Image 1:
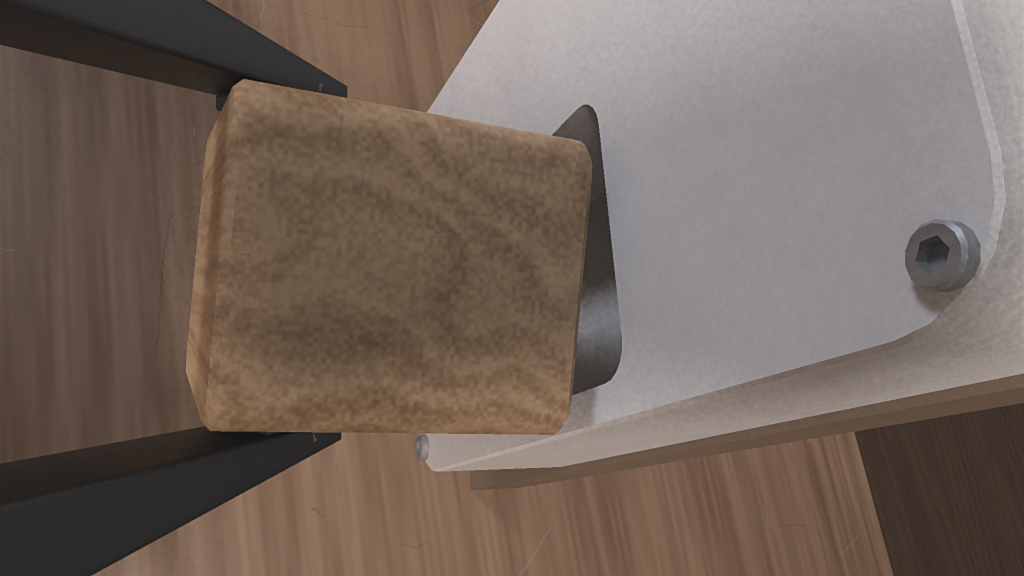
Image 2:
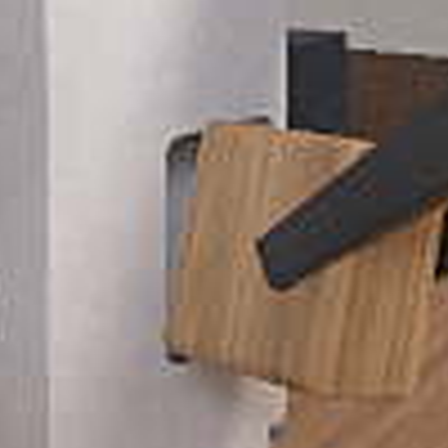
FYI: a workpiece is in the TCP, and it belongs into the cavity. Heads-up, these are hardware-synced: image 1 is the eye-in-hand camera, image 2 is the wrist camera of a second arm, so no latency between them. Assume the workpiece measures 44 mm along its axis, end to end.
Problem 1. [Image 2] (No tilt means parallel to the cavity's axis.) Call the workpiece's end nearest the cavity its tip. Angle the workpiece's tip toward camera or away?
toward
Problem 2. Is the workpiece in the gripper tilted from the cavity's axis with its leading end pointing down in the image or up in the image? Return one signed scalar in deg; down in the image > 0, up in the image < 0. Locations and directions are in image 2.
0
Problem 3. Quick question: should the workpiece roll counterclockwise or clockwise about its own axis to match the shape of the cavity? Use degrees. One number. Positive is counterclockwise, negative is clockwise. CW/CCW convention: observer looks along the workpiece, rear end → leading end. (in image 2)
18
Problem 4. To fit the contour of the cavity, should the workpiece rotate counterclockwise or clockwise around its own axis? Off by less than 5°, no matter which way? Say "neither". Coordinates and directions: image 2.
Counterclockwise
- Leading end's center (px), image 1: [503, 283]
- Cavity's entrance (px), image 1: [525, 284]
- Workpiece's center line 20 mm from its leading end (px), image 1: [379, 271]
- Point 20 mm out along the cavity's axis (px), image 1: [403, 277]
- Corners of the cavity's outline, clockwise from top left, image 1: [595, 90], [626, 376], [472, 431], [461, 226]
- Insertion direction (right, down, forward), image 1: [0.91, 0.06, 0.40]
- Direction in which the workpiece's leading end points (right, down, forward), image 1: [0.91, 0.08, 0.41]
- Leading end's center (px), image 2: [234, 238]
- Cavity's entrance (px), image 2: [222, 235]
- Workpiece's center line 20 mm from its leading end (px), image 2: [300, 254]
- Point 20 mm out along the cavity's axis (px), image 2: [288, 251]
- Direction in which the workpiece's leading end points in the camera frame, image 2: [-0.76, -0.01, 0.65]
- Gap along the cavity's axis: 3.8 mm
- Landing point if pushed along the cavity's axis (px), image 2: [222, 235]
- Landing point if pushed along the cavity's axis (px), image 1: [525, 284]
